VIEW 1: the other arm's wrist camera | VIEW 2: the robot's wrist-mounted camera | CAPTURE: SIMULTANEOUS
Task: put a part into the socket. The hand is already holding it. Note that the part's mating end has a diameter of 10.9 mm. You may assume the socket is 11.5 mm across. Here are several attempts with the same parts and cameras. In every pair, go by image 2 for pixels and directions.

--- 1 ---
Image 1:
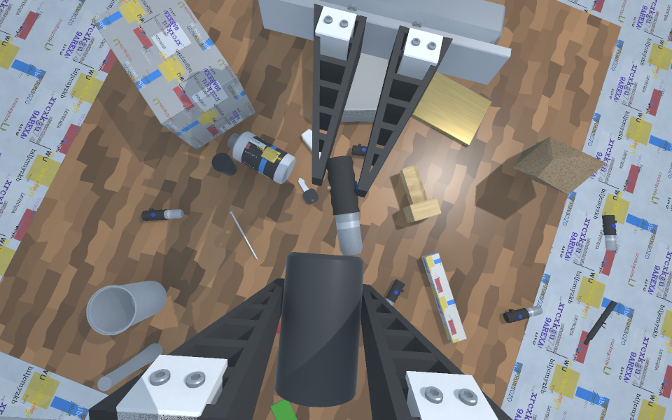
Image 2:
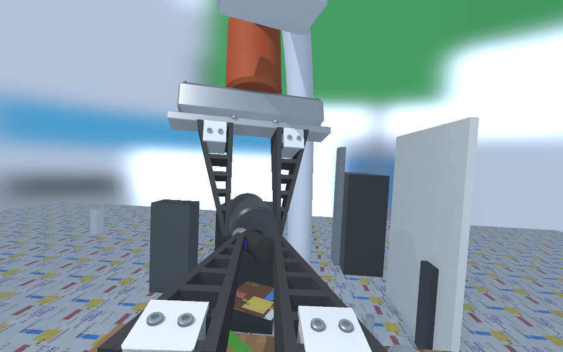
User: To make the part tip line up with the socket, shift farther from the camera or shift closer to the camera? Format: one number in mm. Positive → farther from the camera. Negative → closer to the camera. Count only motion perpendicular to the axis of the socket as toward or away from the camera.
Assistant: 7
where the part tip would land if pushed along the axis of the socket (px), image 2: (238, 234)
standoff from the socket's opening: 1 mm

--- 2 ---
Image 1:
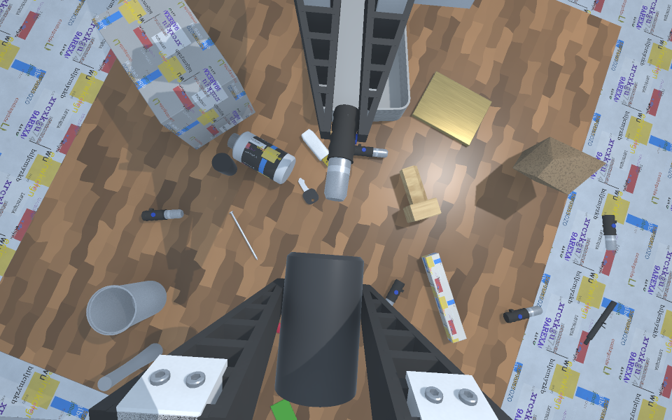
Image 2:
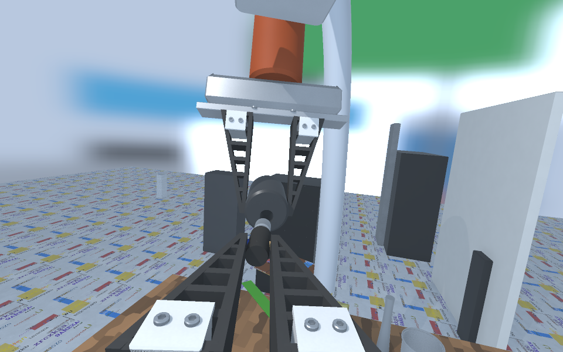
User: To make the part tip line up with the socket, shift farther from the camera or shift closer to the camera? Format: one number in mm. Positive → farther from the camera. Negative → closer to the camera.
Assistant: 4
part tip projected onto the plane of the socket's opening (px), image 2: (263, 211)
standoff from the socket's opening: 26 mm

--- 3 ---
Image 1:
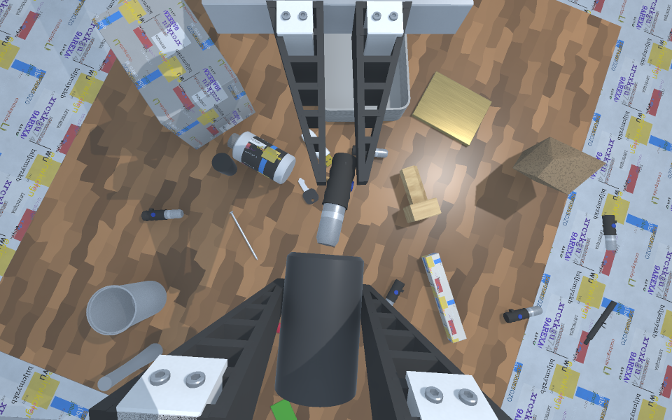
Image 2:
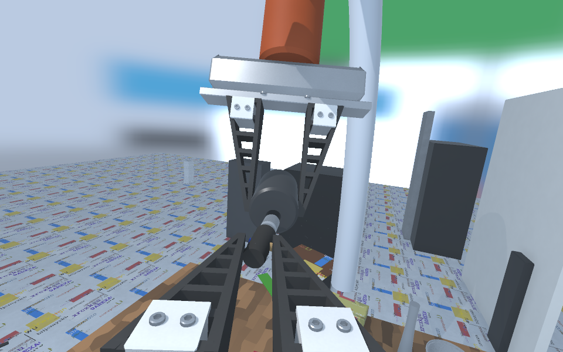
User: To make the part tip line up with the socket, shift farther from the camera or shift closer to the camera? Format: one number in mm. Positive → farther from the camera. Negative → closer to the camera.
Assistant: 0
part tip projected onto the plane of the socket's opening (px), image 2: (273, 217)
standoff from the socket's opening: 5 mm

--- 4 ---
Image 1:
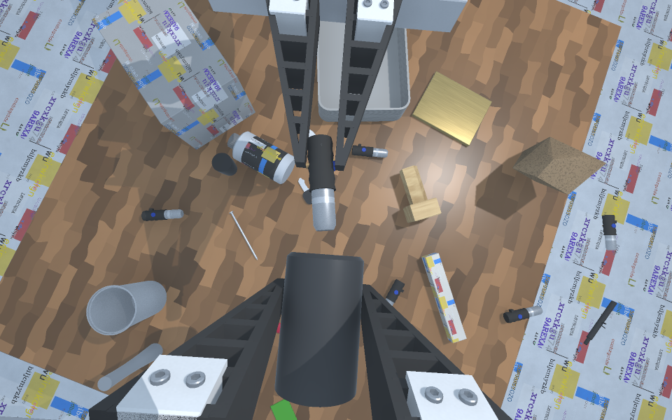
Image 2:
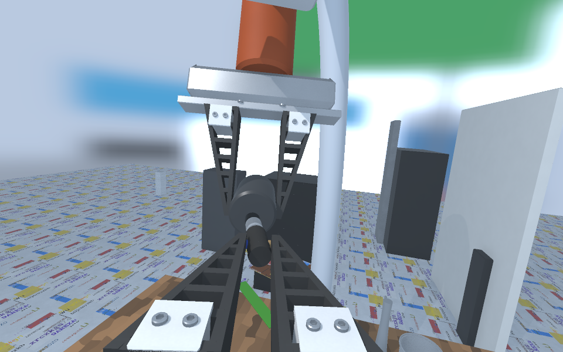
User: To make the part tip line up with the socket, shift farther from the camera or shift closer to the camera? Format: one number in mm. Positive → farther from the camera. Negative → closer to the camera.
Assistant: 2
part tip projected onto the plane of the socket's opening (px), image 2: (254, 217)
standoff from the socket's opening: 11 mm

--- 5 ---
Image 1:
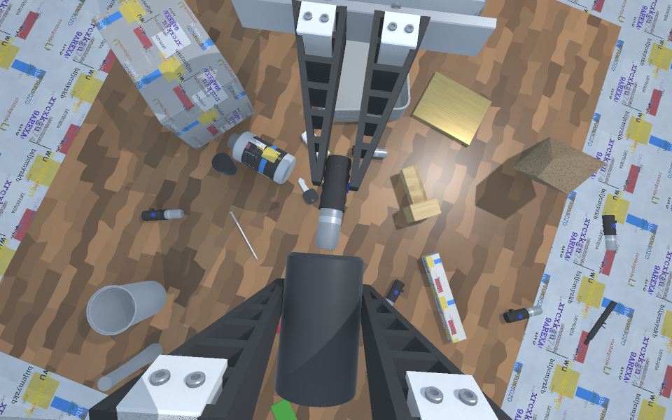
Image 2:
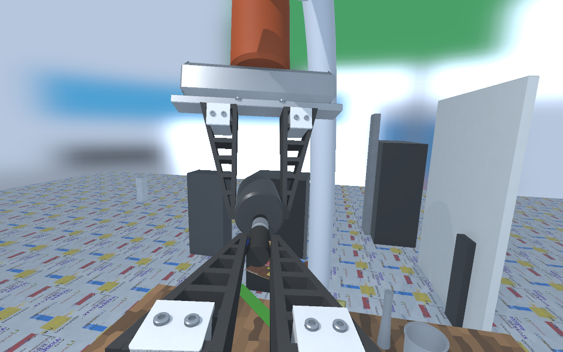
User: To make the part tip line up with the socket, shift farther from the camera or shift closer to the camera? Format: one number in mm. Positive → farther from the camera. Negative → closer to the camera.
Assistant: 0
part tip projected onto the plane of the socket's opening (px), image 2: (260, 221)
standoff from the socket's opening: 2 mm

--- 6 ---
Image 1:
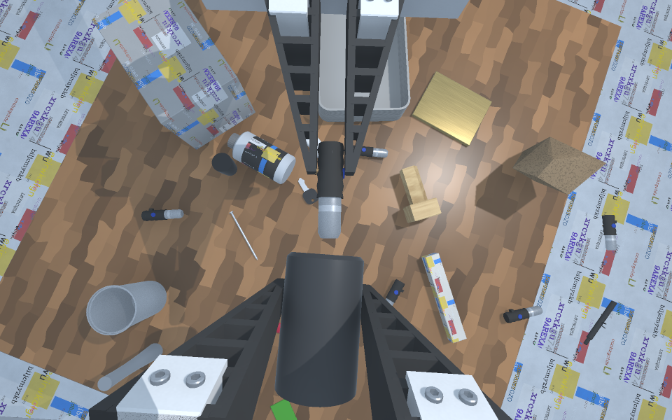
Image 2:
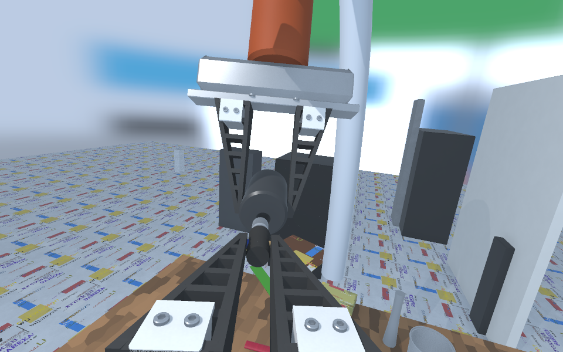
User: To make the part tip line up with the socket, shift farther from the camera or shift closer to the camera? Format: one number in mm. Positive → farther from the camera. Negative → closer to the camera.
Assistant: 1
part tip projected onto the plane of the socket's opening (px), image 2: (261, 218)
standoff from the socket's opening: 8 mm
